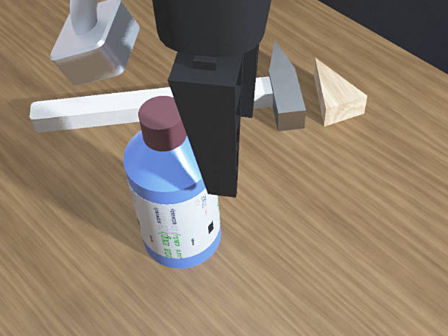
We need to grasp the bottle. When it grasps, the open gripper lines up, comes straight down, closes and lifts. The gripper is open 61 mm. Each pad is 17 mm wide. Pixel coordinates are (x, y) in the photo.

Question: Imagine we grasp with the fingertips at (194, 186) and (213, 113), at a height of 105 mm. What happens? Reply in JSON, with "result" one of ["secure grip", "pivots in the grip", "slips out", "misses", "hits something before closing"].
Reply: {"result": "slips out"}
